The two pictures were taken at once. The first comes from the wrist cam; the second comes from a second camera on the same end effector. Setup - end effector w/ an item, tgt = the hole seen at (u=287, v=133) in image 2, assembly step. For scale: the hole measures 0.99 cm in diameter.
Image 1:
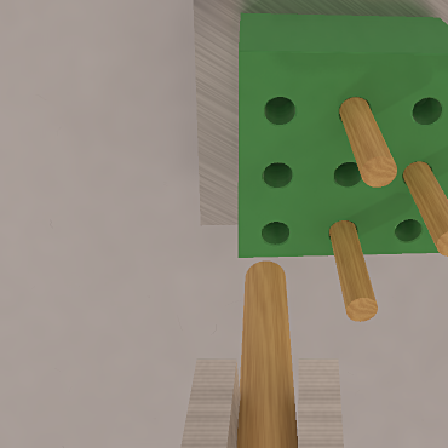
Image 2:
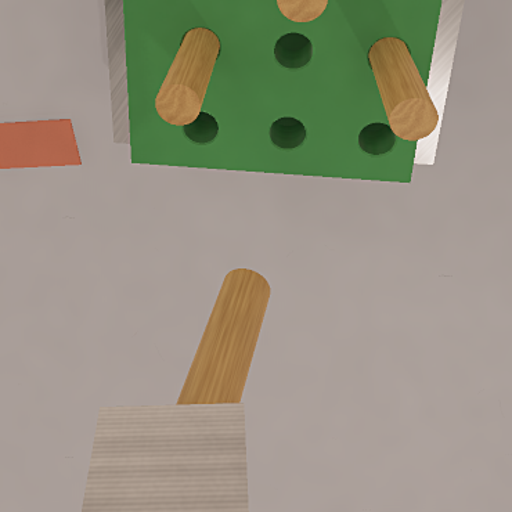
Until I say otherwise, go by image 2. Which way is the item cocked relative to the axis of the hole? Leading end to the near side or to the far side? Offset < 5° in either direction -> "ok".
ok
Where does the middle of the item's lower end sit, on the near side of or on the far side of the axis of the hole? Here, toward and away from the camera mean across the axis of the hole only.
Far side
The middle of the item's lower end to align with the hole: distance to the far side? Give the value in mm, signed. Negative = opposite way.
-6
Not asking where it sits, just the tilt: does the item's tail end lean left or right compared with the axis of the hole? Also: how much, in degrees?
Left, 9°
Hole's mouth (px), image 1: [277, 176]
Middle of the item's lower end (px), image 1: [265, 278]
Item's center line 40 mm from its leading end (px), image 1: [267, 426]
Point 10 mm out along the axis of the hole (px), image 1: [279, 193]
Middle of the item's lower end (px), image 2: [246, 287]
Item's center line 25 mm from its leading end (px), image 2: [211, 394]
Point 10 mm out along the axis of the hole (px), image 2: [287, 152]
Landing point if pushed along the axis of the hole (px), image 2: [260, 150]
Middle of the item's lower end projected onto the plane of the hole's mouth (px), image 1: [260, 157]
